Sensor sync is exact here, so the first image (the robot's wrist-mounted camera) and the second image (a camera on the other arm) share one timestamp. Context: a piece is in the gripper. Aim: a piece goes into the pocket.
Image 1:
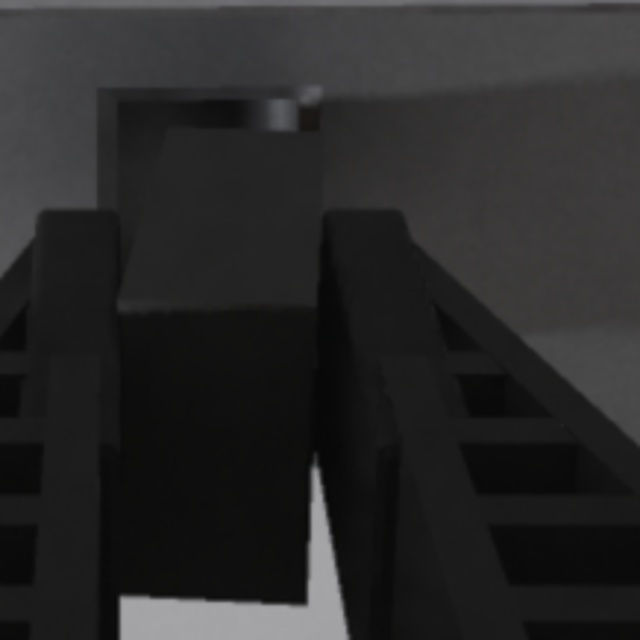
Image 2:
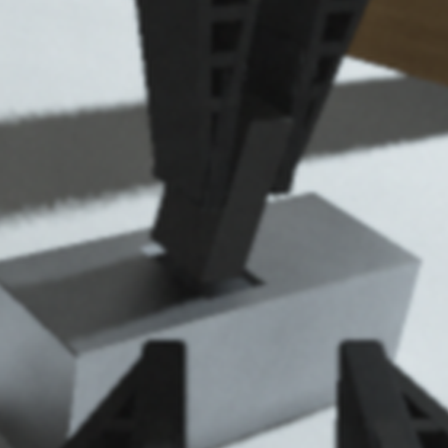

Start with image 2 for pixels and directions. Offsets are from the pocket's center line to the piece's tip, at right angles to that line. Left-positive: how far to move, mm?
-2.0 mm

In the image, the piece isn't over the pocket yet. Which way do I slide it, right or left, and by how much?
Right, 2.0 mm

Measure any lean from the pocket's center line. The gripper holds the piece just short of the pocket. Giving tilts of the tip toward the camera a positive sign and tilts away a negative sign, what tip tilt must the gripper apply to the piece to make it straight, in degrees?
-2°

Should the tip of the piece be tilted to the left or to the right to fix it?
The tip should be tilted to the right.

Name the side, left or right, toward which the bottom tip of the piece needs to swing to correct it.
right

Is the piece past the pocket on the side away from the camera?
No
